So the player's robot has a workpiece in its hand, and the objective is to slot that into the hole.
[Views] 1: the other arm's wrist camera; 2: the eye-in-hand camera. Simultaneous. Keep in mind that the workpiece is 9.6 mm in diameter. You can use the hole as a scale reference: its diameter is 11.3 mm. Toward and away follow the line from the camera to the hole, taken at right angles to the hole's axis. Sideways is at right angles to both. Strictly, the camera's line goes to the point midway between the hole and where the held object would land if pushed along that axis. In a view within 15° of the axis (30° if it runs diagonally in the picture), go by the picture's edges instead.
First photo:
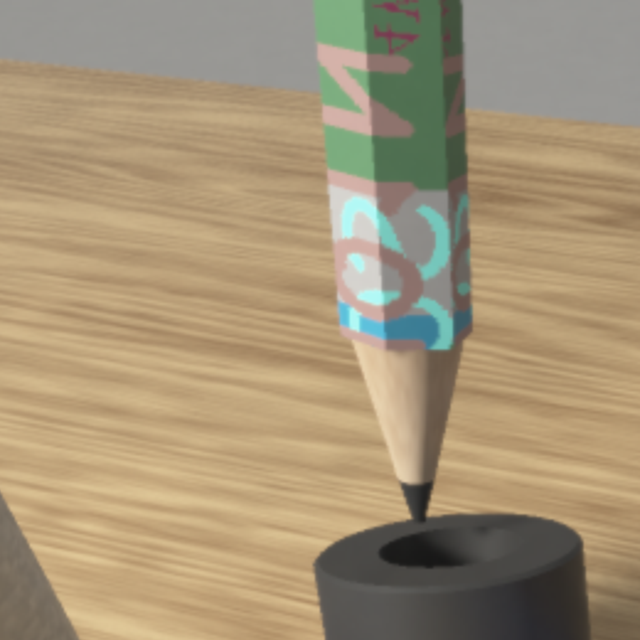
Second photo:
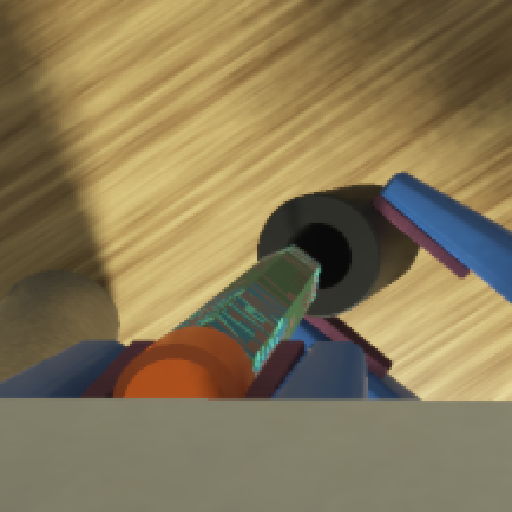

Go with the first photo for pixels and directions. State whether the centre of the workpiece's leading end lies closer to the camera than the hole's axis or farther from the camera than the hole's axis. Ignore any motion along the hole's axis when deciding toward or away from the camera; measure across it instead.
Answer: Farther
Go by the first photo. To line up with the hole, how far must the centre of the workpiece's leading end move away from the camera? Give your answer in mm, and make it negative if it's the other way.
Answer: -2.2
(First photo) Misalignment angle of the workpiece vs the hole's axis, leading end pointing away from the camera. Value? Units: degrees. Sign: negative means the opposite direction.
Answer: 9.3
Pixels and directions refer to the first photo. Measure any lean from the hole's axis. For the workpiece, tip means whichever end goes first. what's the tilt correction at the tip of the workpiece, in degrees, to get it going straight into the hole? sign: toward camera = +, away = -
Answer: +9.3°
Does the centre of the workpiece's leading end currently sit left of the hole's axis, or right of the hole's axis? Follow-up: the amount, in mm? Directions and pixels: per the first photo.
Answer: Left, 2.3 mm
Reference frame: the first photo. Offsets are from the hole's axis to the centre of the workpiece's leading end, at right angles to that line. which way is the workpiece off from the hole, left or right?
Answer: left
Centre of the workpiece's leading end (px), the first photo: (419, 521)
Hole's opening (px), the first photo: (451, 546)
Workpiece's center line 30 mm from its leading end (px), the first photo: (397, 138)
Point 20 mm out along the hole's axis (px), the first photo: (420, 296)
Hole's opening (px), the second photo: (318, 256)
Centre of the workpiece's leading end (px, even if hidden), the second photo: (299, 265)
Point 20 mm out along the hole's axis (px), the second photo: (286, 269)
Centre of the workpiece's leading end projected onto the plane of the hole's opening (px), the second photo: (302, 264)
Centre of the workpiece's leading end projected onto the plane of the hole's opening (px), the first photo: (421, 541)
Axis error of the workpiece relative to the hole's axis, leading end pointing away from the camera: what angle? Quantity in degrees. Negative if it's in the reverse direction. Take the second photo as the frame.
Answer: 9.4
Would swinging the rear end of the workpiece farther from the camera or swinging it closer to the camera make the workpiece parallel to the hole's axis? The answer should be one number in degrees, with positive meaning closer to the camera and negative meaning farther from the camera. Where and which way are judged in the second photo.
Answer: -9.4
